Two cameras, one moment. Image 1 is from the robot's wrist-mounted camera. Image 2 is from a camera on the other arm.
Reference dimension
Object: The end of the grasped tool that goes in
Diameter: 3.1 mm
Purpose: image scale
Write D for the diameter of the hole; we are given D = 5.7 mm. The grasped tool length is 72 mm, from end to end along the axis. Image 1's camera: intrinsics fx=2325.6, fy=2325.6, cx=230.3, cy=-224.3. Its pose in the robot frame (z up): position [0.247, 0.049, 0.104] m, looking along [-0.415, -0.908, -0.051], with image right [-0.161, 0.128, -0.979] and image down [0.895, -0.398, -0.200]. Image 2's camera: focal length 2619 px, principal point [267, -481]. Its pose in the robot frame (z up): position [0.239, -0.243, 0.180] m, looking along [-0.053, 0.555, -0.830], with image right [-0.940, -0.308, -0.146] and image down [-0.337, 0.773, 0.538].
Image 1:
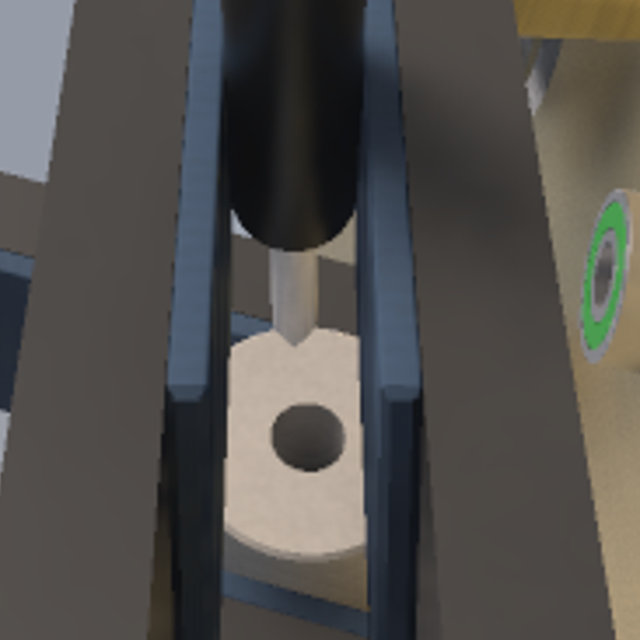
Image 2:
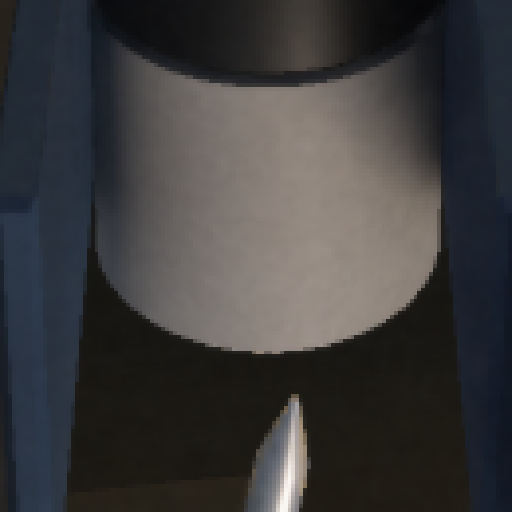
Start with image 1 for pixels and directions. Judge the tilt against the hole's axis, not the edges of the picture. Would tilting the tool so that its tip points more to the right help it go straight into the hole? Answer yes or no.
no
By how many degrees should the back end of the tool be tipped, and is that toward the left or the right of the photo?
2°, toward the right.
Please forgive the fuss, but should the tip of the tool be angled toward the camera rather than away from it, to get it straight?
Yes
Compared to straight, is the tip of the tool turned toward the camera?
No
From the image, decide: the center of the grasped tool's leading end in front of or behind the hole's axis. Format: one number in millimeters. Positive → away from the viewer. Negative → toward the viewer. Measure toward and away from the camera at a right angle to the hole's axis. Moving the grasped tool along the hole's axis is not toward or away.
2
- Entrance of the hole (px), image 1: [308, 437]
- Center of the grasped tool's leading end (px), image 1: [294, 344]
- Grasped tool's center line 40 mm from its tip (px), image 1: [293, 86]
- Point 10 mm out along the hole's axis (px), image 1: [315, 369]
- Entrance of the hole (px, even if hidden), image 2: [267, 237]
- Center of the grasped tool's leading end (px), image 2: [295, 398]
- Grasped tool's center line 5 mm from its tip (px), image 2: [281, 464]
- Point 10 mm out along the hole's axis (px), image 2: [267, 374]
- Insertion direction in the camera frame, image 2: [0.00, -0.91, -0.41]
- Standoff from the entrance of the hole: 10 mm
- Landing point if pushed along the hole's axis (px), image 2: [296, 260]
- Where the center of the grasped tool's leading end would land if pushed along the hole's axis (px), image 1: [288, 412]
